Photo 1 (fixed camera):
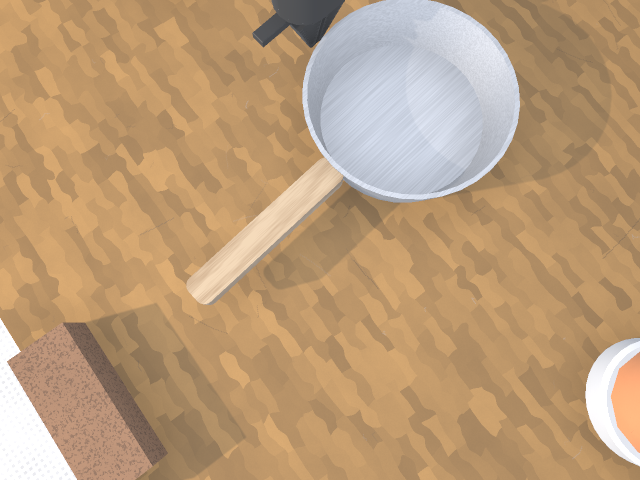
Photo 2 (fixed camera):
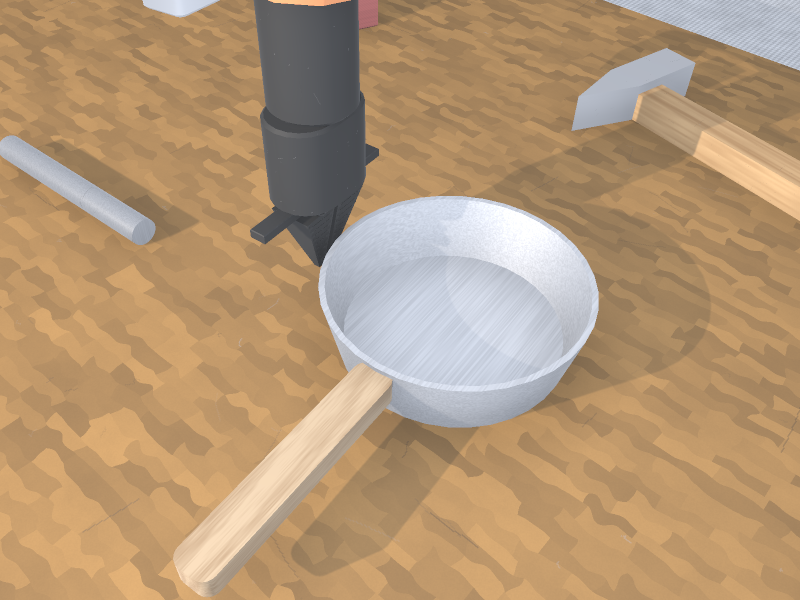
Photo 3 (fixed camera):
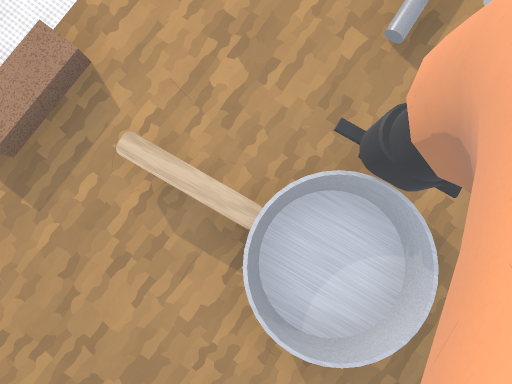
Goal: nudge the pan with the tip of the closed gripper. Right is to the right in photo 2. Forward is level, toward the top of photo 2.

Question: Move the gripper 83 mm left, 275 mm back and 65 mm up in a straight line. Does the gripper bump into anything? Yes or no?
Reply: No
